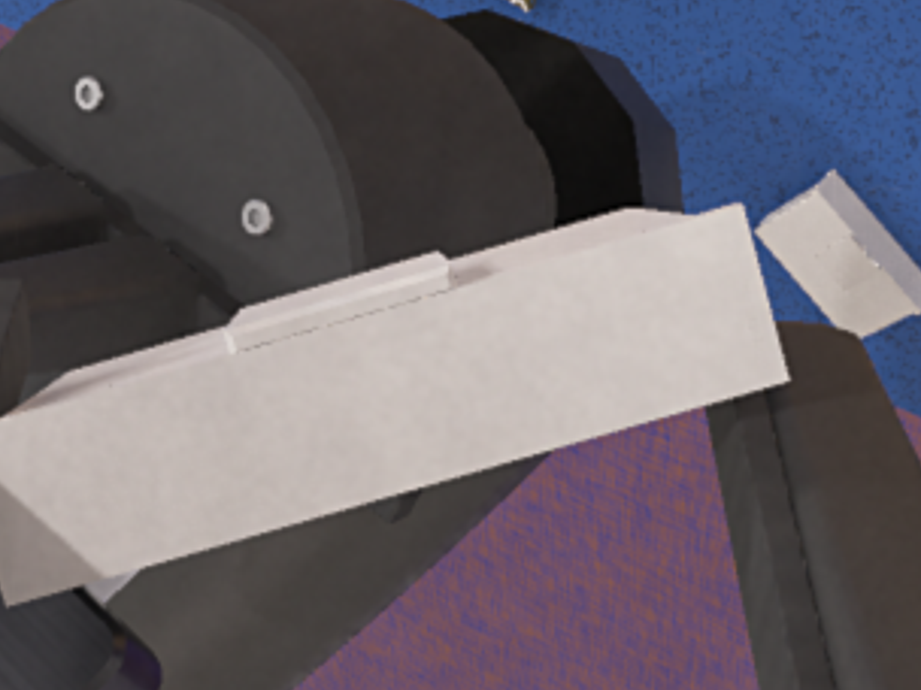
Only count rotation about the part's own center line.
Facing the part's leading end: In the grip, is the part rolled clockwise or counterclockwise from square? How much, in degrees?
19° clockwise

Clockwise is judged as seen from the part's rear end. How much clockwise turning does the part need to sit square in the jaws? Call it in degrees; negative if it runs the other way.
19
